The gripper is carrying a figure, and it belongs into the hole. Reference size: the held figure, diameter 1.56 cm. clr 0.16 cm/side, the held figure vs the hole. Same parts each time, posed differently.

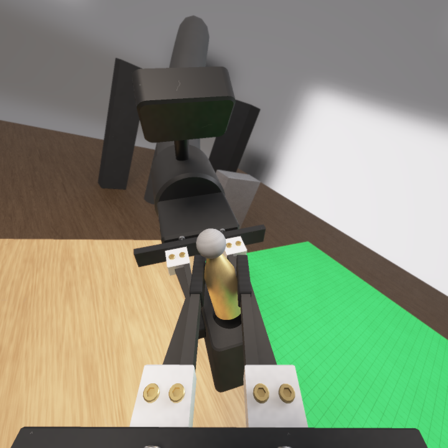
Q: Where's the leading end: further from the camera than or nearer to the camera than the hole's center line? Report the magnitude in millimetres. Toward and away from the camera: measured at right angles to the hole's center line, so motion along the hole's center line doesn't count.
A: nearer, 2.2 mm
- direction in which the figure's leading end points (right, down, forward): [0.22, 0.89, 0.40]

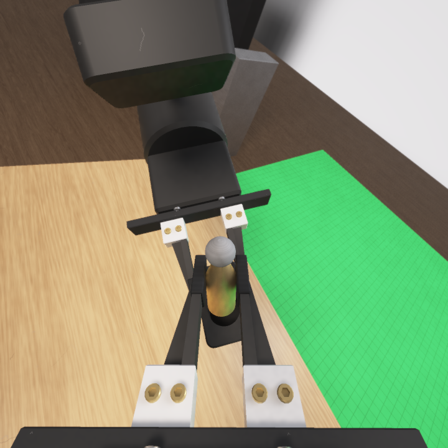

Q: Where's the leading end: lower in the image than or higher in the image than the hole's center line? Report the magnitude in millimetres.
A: higher, 1.7 mm
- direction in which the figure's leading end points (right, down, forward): [0.01, 0.80, 0.60]

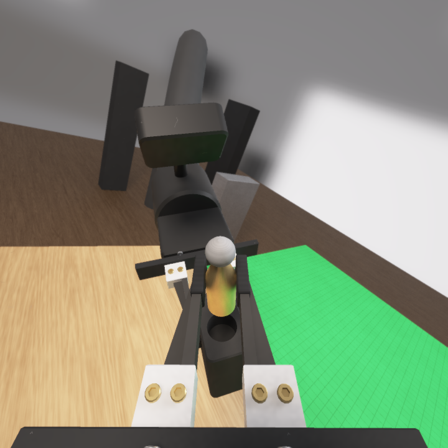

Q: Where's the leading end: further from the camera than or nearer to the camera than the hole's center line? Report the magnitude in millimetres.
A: 0.0 mm
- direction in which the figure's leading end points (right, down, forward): [0.01, 0.80, 0.60]

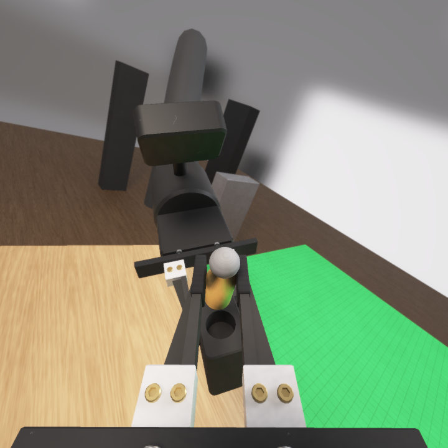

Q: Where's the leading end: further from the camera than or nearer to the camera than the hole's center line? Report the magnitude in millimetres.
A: further, 5.0 mm
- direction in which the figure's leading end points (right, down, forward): [-0.09, 0.63, 0.77]

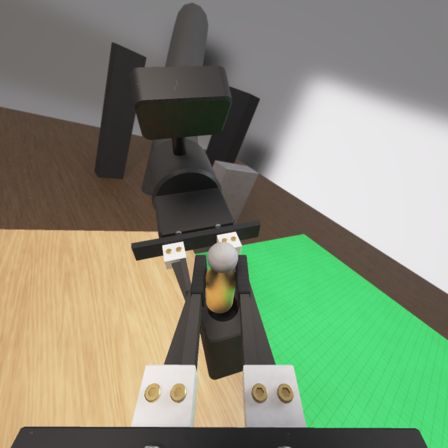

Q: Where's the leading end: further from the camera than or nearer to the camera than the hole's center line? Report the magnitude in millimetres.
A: 0.0 mm
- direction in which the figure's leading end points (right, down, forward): [-0.04, 0.71, 0.70]

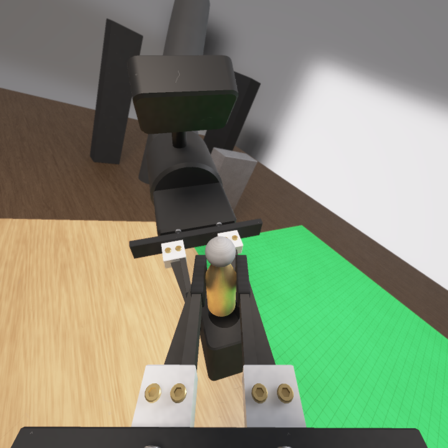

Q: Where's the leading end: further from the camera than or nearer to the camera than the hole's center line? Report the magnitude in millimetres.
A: further, 1.0 mm
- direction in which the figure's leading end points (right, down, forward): [0.01, 0.80, 0.60]

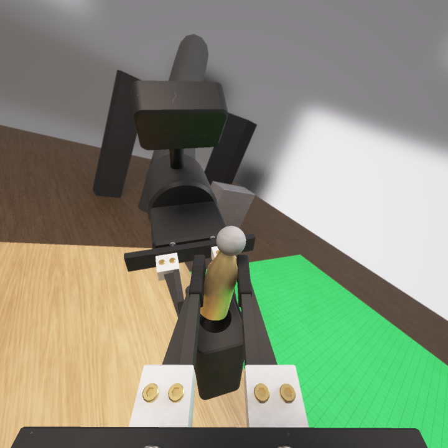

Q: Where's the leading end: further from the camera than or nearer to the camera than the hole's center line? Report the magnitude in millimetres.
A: nearer, 3.9 mm
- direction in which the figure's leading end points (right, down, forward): [-0.22, 0.92, 0.33]

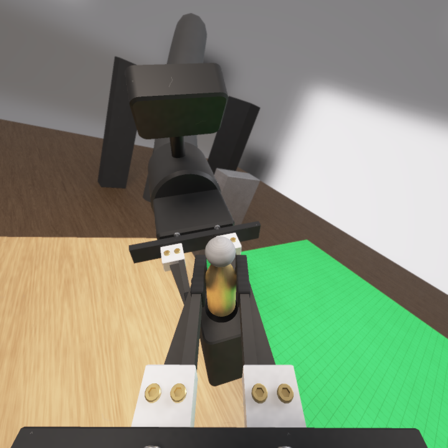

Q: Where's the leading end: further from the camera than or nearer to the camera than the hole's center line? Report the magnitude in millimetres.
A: 0.0 mm
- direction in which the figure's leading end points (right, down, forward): [0.01, 0.80, 0.60]
